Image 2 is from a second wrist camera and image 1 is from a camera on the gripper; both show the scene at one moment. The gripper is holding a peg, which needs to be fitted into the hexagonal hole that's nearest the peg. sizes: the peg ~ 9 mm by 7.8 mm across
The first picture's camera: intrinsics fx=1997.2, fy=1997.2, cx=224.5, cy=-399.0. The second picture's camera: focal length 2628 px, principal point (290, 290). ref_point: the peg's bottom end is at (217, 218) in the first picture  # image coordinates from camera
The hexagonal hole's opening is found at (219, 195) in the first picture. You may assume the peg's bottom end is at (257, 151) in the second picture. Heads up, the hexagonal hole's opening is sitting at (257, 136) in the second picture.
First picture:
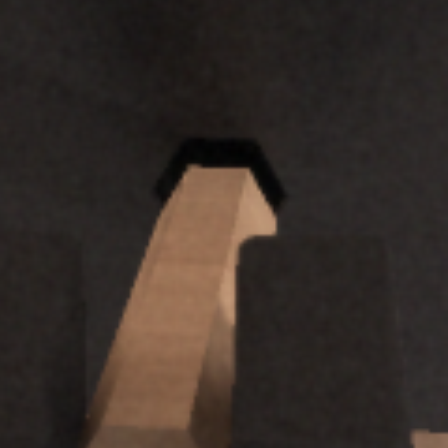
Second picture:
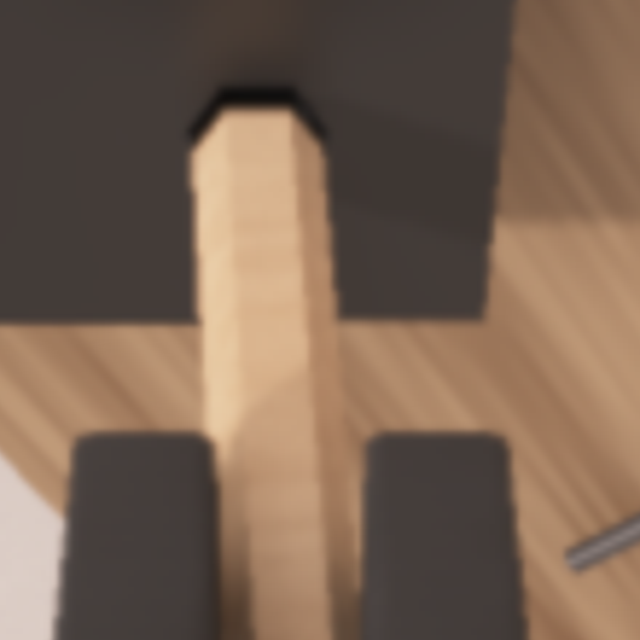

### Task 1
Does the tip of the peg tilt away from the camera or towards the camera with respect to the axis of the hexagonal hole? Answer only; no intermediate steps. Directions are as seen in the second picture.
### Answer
Towards
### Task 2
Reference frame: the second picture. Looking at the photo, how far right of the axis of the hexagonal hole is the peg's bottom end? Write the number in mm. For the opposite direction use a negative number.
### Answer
0.0
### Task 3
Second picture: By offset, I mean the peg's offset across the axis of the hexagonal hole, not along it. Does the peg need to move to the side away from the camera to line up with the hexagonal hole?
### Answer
Yes
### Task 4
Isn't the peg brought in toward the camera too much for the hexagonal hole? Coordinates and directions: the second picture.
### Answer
Yes
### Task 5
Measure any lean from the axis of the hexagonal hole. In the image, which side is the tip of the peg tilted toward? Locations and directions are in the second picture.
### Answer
Left
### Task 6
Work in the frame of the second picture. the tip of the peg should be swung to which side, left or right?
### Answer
right
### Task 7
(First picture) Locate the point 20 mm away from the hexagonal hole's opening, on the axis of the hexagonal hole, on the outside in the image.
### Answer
(204, 319)
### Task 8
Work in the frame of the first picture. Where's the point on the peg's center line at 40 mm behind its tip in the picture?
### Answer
(160, 435)
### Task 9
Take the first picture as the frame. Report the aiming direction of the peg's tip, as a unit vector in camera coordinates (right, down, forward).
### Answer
[0.08, 0.00, 1.00]
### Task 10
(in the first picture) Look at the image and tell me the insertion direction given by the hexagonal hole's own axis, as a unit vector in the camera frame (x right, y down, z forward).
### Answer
[0.05, -0.13, 0.99]
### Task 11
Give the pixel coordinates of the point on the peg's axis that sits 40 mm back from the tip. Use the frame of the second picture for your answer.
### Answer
(289, 621)
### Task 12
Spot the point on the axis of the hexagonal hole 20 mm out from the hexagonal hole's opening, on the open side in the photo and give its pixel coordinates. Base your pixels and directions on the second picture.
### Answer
(262, 324)
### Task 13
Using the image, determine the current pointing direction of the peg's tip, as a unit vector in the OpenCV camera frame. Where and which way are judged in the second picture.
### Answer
[-0.06, -0.76, 0.65]
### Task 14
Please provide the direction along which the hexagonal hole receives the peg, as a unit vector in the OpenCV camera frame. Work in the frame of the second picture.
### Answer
[-0.03, -0.68, 0.74]
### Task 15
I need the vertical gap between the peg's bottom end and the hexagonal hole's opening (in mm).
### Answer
2.6 mm
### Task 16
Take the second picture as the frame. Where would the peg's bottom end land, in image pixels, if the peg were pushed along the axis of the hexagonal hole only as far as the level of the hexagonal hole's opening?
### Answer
(257, 128)
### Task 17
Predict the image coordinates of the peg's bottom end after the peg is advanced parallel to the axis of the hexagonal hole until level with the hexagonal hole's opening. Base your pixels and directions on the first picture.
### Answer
(219, 204)
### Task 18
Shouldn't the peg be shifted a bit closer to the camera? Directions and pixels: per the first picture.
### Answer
Yes
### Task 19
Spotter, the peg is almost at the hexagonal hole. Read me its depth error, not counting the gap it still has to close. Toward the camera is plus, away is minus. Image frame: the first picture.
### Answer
-0.7 mm
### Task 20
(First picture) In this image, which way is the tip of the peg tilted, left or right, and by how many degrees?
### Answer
Right, 2.6 degrees
